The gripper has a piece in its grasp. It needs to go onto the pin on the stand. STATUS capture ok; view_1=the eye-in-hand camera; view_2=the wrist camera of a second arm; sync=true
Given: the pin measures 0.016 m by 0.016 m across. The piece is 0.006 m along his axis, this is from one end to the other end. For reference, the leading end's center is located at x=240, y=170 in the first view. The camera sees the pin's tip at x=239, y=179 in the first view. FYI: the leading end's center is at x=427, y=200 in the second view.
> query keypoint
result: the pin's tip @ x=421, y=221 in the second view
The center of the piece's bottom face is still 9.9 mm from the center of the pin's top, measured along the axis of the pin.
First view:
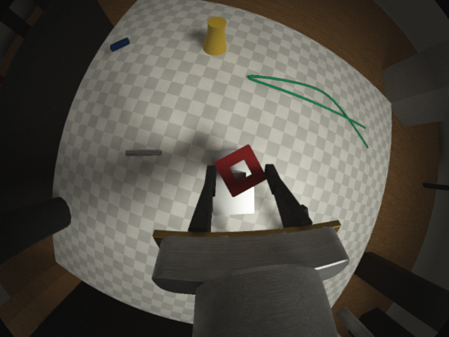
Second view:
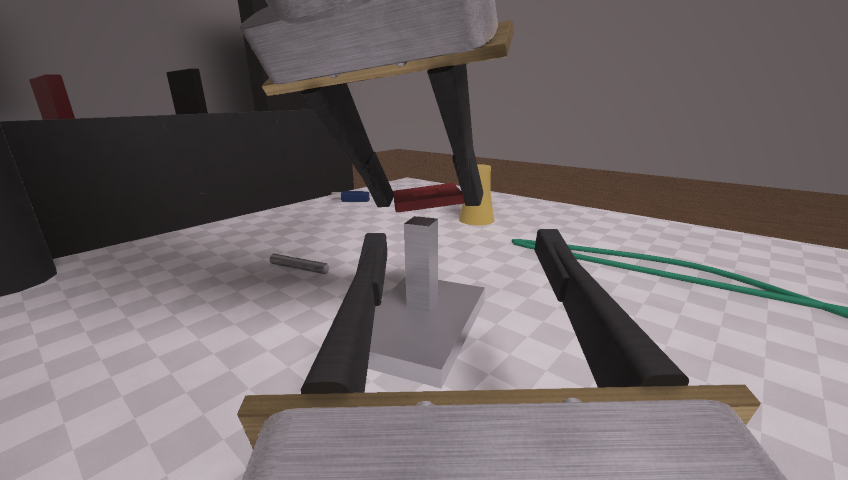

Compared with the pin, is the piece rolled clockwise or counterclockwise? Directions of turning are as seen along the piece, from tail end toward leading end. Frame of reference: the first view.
counterclockwise
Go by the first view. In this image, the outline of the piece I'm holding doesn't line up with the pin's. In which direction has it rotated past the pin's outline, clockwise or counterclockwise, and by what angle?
Counterclockwise, 27°.
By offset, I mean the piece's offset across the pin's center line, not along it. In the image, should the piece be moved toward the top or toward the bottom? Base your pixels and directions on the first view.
Bottom
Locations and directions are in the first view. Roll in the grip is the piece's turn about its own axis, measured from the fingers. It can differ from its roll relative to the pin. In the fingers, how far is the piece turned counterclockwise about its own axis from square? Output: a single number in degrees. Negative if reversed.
+27
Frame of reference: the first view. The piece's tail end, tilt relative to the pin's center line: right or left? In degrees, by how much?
left, 6°
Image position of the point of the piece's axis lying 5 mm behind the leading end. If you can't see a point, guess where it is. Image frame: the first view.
x=240, y=170
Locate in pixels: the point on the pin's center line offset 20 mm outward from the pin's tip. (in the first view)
x=242, y=181
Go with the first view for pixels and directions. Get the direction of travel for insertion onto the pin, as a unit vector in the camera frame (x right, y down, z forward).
[-0.10, -0.03, 0.99]
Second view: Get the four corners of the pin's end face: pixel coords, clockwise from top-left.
x=403, y=223, x=414, y=216, x=438, y=218, x=428, y=226
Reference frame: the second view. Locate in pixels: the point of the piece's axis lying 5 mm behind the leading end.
x=426, y=193
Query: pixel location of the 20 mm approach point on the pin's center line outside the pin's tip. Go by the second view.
x=420, y=188
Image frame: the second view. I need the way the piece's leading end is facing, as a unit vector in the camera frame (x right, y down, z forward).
[0.12, 0.94, 0.31]
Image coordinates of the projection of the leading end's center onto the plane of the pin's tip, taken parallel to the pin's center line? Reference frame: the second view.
x=427, y=216
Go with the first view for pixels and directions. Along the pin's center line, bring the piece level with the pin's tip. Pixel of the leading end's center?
x=238, y=170
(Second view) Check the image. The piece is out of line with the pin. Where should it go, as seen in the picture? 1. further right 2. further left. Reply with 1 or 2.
2
